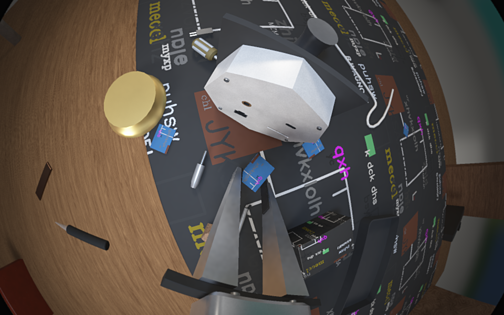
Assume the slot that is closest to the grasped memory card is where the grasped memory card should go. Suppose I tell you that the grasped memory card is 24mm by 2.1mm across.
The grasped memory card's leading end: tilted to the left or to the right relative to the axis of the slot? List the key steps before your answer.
Leading end at (266, 160)
30 mm back along its center line: (247, 183)
If it were straight, that would be at (255, 188)
The difference has a component of 8.8 px to the left
At about 0.99 px/mm, that's 8.8 / 0.99 = 8.9 mm
Its back end leans asin(8.9 / 30) = 17° that way, so its leading end points to the right
Final answer: right
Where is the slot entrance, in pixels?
(278, 132)
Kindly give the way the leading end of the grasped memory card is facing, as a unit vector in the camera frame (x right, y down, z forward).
[0.63, -0.77, 0.10]
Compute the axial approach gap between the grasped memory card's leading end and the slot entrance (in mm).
32.4
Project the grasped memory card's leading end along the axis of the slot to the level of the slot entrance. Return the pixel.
(277, 132)
